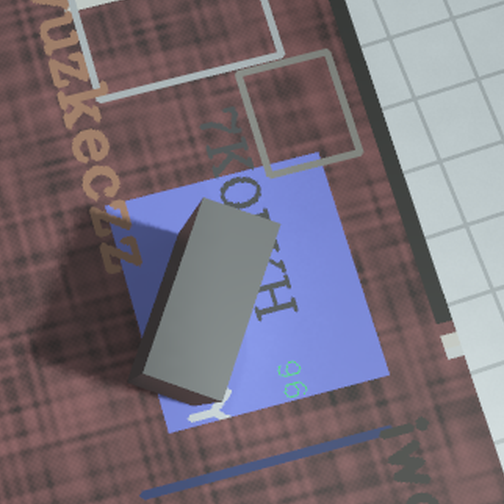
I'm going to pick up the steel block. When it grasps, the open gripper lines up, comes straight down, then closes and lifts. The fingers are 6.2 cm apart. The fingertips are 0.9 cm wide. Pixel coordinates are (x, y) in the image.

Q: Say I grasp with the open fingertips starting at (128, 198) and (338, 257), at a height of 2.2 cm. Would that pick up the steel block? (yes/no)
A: yes
